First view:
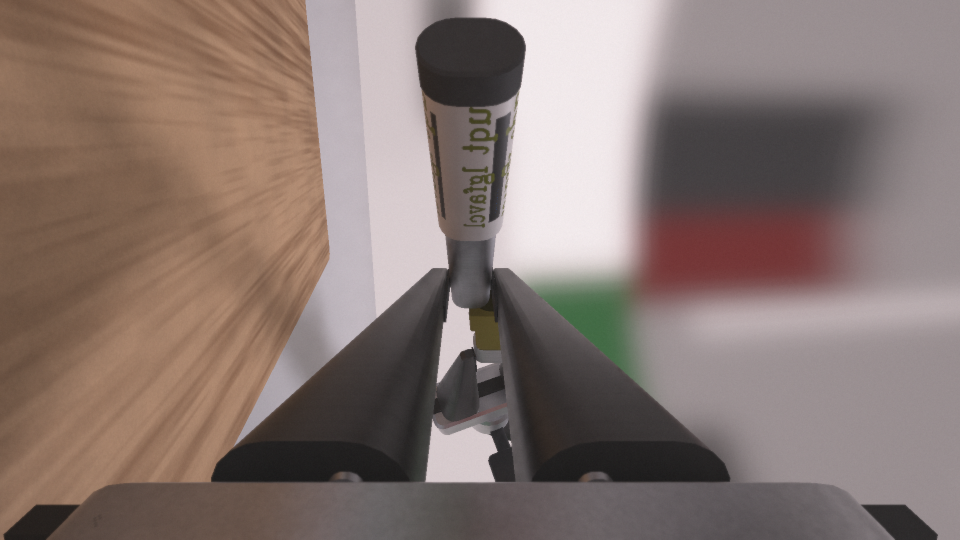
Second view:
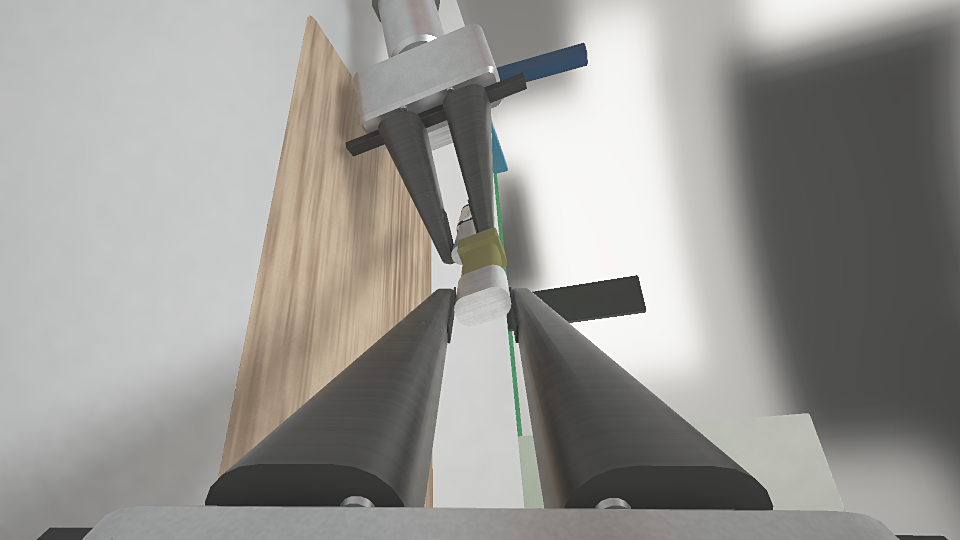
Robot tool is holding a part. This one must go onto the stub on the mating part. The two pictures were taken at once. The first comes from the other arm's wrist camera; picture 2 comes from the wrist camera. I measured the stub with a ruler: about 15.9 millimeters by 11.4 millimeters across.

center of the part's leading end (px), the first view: (495, 297)
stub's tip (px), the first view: (470, 295)
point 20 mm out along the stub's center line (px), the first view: (470, 311)
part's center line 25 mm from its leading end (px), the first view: (493, 317)
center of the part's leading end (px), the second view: (482, 247)
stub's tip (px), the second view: (465, 254)
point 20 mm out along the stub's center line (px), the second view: (463, 265)
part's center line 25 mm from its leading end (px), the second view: (482, 260)
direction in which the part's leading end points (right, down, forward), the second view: [0.02, -0.31, 0.95]
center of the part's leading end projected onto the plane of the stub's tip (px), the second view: (482, 247)
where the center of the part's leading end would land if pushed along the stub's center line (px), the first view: (495, 296)

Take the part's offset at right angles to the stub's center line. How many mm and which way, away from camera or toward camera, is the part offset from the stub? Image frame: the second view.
5 mm toward the camera.

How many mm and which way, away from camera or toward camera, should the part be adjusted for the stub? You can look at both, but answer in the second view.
5 mm away from the camera.

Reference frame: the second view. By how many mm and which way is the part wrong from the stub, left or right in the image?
9 mm right

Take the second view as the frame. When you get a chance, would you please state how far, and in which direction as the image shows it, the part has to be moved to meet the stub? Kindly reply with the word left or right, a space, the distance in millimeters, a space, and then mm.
left 9 mm

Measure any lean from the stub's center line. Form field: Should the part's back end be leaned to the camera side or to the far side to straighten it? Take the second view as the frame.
The back end should be leaned 2° to the far side.

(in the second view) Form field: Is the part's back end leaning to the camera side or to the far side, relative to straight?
The back end leans 2° to the camera side.

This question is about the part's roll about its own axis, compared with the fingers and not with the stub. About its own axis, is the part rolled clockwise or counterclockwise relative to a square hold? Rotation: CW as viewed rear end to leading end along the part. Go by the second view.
counterclockwise
